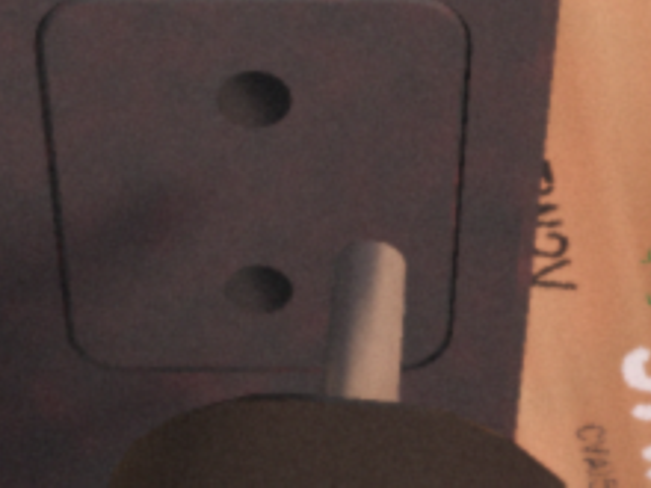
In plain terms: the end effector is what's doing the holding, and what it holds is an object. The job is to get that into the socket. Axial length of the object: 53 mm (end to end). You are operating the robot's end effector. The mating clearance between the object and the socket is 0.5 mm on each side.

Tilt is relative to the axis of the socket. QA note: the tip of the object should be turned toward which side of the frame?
Left
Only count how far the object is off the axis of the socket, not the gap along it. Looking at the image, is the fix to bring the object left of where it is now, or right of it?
The fix is to bring it left.
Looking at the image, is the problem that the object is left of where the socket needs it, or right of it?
It's right of it.
